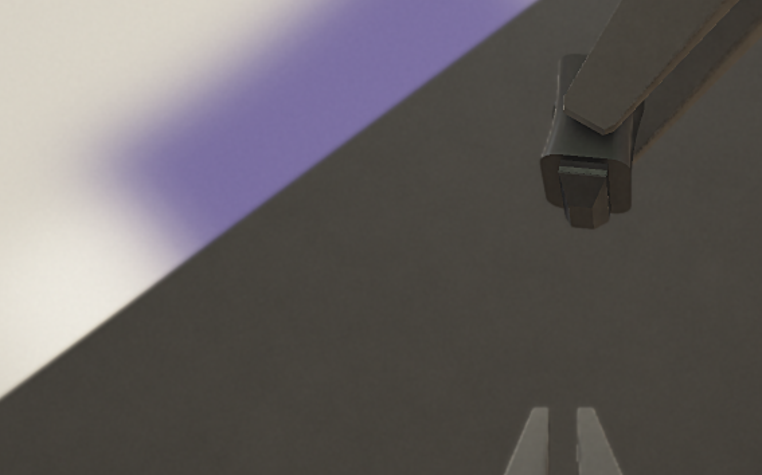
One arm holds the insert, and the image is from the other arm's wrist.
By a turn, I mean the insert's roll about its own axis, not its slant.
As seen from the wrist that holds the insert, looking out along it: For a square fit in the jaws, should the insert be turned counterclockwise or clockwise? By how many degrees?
7° counterclockwise
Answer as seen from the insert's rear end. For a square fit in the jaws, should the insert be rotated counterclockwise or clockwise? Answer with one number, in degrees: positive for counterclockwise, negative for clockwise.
7
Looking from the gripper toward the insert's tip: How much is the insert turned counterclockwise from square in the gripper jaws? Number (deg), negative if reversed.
-7
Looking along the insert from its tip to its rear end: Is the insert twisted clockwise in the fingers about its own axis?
No
